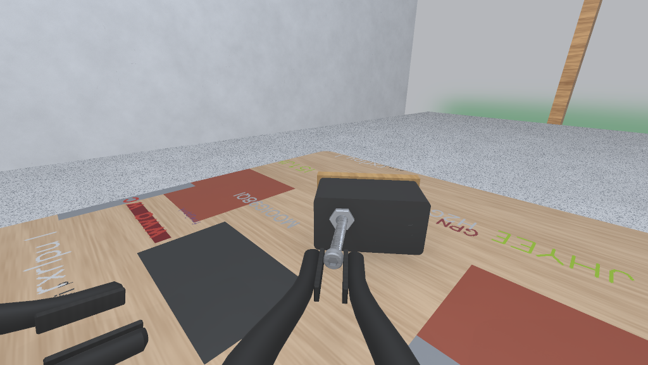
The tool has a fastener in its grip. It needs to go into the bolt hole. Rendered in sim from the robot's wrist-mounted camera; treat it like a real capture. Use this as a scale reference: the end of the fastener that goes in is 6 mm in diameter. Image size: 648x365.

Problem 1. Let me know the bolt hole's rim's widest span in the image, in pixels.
12
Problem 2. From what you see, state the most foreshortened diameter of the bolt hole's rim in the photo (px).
11
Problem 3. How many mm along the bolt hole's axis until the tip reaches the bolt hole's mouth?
0.4 mm
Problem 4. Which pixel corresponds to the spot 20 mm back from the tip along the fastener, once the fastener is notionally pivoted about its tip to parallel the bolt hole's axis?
(342,237)
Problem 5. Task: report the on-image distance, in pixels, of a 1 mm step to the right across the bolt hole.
1.7
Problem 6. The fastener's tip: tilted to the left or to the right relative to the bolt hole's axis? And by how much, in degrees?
5.7 deg right
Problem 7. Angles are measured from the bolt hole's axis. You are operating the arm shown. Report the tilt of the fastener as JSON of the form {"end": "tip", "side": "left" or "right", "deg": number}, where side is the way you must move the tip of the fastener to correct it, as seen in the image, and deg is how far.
{"end": "tip", "side": "left", "deg": 5.7}
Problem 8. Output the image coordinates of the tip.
(343,219)
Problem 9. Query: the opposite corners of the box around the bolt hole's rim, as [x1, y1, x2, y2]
[335, 215, 347, 225]
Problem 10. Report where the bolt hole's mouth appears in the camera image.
(341,220)
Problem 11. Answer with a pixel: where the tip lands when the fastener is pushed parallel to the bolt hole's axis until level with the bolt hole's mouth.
(343,219)
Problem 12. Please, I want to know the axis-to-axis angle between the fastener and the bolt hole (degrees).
5.7
